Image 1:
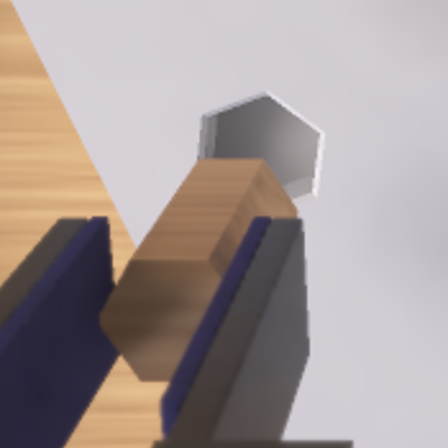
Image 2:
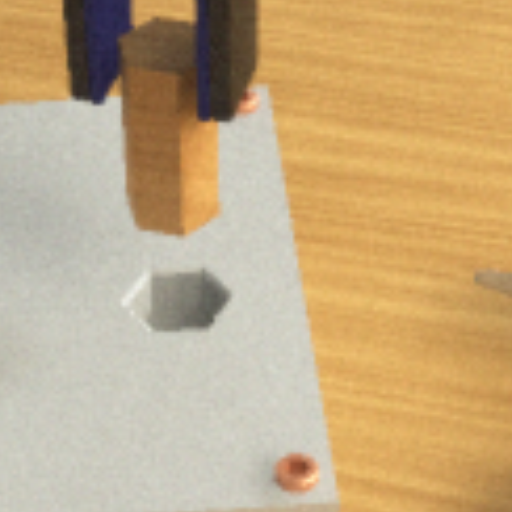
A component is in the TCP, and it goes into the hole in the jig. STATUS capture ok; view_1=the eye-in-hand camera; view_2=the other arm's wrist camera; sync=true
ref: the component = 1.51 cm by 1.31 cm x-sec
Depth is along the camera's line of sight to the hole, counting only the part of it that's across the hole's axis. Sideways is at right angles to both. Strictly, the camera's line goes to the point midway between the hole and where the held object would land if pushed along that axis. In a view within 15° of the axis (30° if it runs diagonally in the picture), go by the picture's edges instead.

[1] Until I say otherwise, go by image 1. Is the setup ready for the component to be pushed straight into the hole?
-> No. Roll the component 21° counterclockwise, as seen from its rear end. Then push it straight in.
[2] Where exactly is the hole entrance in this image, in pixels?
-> [260, 156]
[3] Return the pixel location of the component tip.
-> [234, 211]
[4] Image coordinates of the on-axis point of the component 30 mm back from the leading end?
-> [174, 319]
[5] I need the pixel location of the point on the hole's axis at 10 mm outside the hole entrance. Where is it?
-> [246, 184]
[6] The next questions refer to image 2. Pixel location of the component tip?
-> [173, 207]
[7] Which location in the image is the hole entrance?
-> [177, 298]
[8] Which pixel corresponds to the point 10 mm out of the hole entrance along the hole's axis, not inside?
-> [175, 250]
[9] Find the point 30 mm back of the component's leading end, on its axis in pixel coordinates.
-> [166, 47]
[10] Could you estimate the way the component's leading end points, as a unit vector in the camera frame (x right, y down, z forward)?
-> [0.04, 0.73, 0.68]
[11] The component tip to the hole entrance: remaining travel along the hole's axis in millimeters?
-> 19 mm
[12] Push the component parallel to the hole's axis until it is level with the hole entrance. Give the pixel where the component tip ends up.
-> [177, 298]
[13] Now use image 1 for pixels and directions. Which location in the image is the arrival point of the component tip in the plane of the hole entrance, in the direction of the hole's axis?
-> [260, 157]
